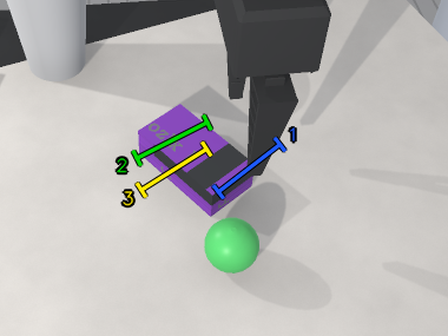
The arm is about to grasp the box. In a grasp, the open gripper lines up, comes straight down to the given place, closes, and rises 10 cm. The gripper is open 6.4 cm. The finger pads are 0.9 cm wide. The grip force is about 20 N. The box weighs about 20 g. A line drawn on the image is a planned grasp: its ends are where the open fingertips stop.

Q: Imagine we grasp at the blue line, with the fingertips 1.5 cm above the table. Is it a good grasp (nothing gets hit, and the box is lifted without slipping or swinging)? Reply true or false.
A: false
